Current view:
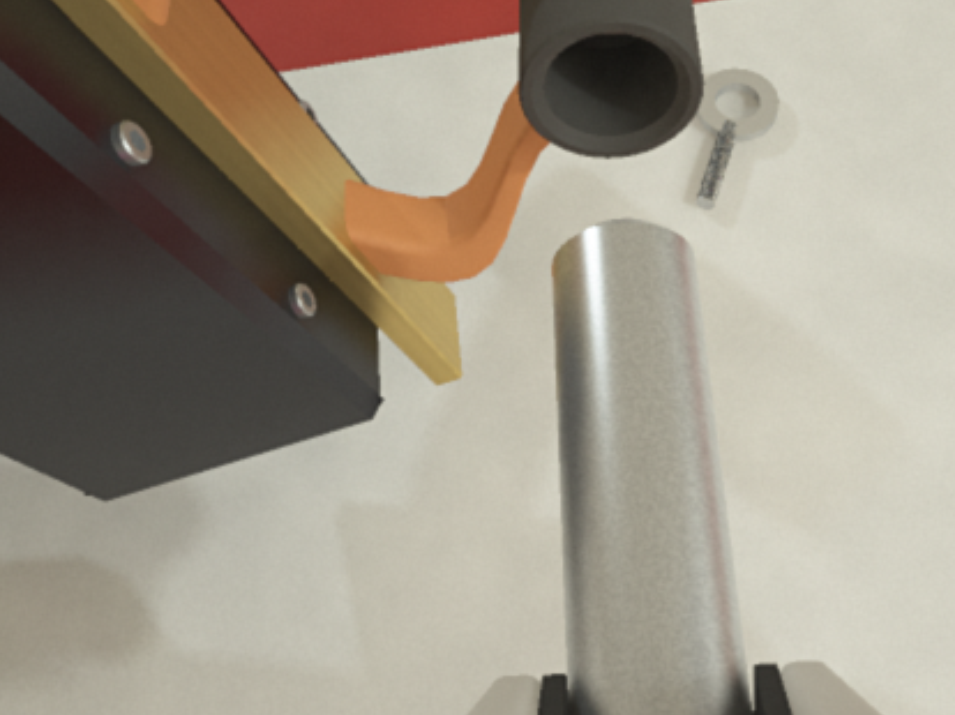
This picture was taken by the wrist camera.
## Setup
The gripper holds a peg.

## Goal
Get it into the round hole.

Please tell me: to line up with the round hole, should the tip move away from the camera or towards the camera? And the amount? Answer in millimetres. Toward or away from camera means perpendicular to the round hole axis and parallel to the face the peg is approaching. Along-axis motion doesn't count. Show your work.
Tip at [622, 250], round hole at [611, 96]
Gap along the axis ≈ 20.6 mm
Pushed straight in, it lands at [613, 118]
Its miss has a component of 22.1 px away from the camera
Scale that way ≈ 6.06 px/mm
Offset = 22.1 / 6.06 = 3.6 mm
Final answer: Towards, 3.6 mm

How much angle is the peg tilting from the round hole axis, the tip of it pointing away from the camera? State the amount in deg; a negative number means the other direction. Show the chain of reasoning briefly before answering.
Tip at [622, 250]
30 mm back along its center line: [643, 504]
If it were straight, that would be at [639, 500]
The difference has a component of 4.5 px away from the camera
At about 3.83 px/mm, that's 4.5 / 3.83 = 1.2 mm
Its tail end leans asin(1.2 / 30) = 2° that way, so its tip points towards the camera
Final answer: -2

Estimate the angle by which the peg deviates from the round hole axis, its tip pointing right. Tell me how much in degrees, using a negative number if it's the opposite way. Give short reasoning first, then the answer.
Tip at [622, 250]
30 mm back along its center line: [643, 504]
If it were straight, that would be at [639, 500]
The difference has a component of 3.7 px right
At about 10.31 px/mm, that's 3.7 / 10.31 = 0.4 mm
Its tail end leans asin(0.4 / 30) = 1° that way, so its tip points left
Final answer: -1
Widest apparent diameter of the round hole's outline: 135 px
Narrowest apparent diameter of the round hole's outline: 102 px
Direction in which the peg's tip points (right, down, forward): [-0.07, -0.88, 0.47]
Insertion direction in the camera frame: [-0.06, -0.86, 0.51]
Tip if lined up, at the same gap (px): [620, 230]
